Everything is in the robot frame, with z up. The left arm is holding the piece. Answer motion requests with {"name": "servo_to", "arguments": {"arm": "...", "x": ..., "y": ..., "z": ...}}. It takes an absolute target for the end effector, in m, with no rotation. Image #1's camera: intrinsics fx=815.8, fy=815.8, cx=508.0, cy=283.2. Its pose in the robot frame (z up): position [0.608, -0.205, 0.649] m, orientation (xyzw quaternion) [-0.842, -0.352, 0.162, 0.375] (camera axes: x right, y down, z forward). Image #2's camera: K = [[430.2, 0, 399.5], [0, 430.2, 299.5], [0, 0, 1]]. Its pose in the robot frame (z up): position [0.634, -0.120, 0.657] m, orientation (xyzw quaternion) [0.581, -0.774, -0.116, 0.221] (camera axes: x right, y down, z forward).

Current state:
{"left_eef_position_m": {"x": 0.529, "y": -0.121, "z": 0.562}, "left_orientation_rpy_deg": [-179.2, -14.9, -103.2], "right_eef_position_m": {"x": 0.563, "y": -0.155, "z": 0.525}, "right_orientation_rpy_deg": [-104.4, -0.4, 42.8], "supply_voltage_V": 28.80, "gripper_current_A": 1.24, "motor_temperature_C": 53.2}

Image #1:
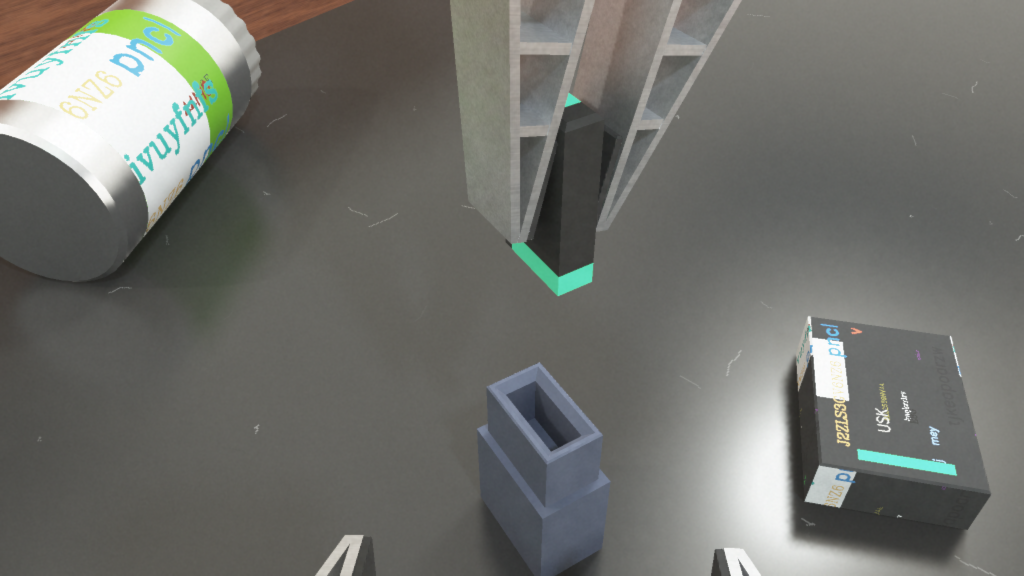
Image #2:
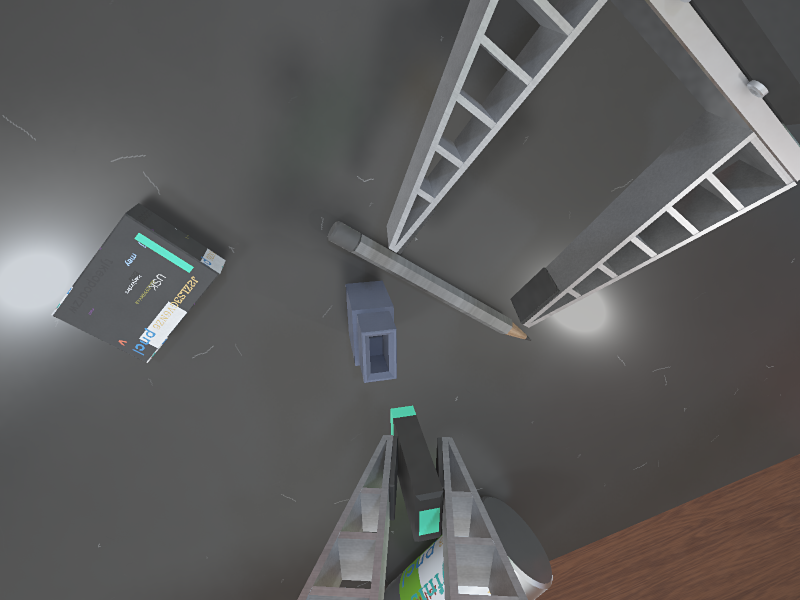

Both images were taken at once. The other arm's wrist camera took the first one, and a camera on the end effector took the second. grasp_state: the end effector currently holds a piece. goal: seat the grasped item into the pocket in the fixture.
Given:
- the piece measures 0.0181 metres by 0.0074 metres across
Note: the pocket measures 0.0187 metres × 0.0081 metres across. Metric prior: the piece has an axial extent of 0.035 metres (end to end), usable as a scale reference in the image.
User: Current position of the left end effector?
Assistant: {"x": 0.529, "y": -0.121, "z": 0.562}
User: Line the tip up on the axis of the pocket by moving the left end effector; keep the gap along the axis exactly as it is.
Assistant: {"name": "servo_to", "arguments": {"arm": "left", "x": 0.529, "y": -0.121, "z": 0.562}}
